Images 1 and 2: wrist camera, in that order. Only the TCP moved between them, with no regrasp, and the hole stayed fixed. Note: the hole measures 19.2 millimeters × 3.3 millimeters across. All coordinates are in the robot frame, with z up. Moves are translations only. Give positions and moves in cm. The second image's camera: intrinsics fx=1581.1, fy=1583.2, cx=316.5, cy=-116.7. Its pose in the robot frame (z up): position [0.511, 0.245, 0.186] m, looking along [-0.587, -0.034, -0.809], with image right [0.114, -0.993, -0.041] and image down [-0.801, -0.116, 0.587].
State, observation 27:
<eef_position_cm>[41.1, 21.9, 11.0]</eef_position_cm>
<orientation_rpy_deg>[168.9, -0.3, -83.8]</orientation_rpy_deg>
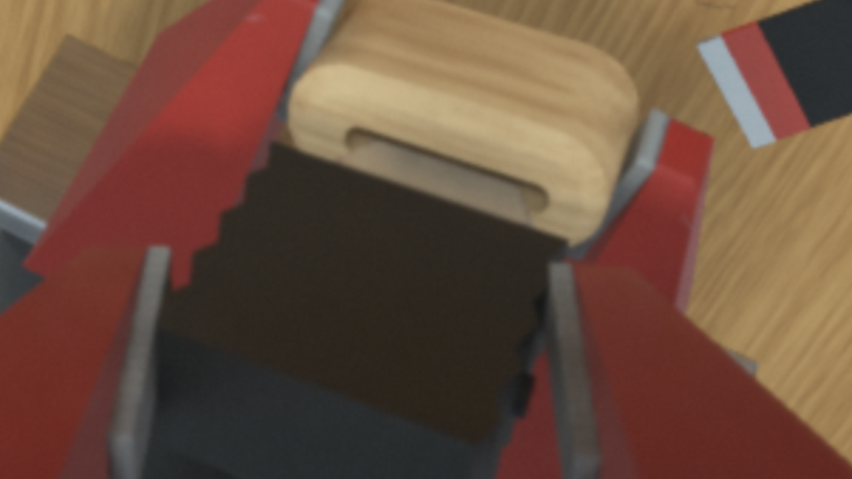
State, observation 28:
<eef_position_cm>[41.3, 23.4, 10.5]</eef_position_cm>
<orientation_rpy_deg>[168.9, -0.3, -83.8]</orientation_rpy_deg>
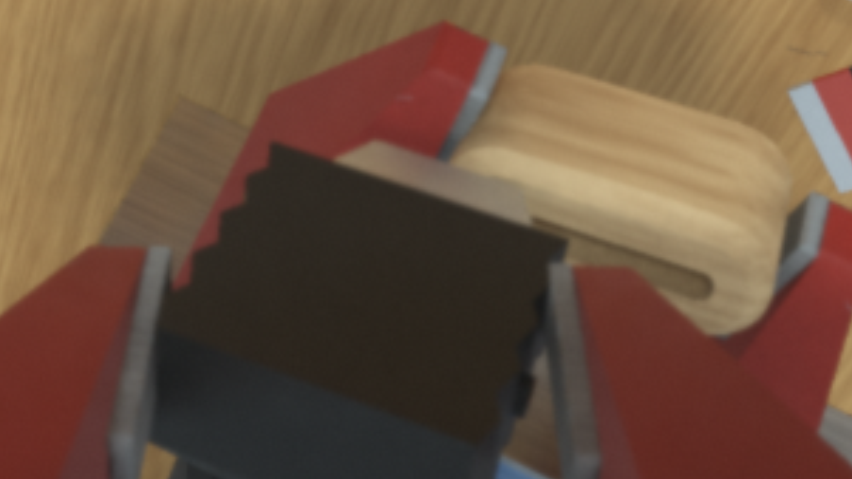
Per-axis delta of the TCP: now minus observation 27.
[0.2, 1.5, -0.5]
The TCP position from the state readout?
[41.3, 23.4, 10.5]
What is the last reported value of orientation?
[168.9, -0.3, -83.8]
